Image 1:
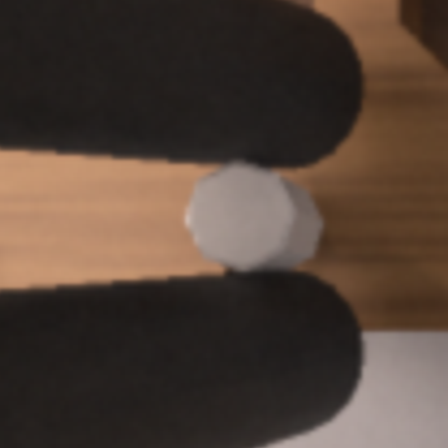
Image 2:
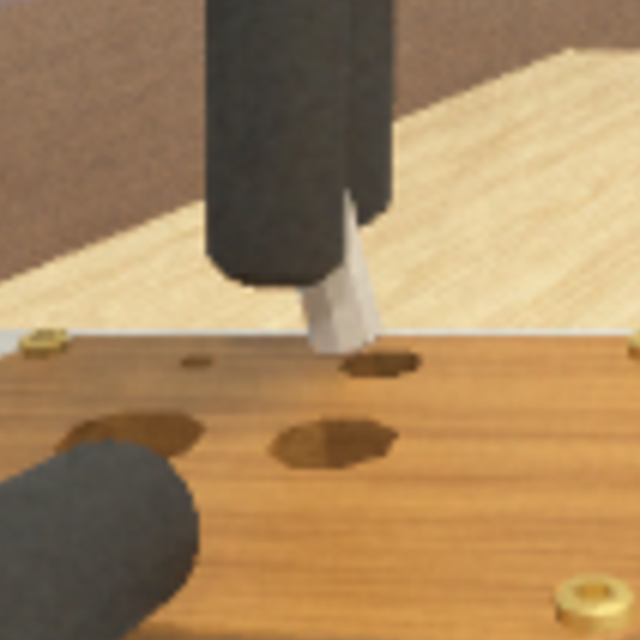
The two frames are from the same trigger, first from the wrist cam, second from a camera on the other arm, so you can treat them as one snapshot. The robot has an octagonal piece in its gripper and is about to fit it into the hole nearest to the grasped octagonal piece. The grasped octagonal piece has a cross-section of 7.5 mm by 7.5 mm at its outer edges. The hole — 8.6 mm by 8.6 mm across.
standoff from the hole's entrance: 2.4 mm
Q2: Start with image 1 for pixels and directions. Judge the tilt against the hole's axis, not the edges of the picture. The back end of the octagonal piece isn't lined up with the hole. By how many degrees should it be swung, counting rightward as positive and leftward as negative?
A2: -8.4°
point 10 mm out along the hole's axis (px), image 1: [217, 224]
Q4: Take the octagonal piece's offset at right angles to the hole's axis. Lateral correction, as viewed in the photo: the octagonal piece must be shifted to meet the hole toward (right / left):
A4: Left
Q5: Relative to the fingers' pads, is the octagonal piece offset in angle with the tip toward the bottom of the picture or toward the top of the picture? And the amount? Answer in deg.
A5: down, 1.8 degrees
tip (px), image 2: [348, 342]
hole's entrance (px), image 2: [381, 364]
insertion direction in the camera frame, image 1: [0.20, 0.01, 0.98]
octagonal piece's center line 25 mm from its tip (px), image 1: [244, 217]
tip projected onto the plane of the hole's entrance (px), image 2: [350, 363]
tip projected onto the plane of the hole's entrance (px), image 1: [285, 226]
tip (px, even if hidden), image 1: [278, 226]
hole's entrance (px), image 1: [248, 225]
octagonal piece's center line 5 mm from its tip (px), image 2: [337, 298]
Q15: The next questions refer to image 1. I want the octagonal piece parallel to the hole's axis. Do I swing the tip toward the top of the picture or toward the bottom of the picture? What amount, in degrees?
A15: up, 1.0 degrees
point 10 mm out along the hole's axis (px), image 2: [372, 273]
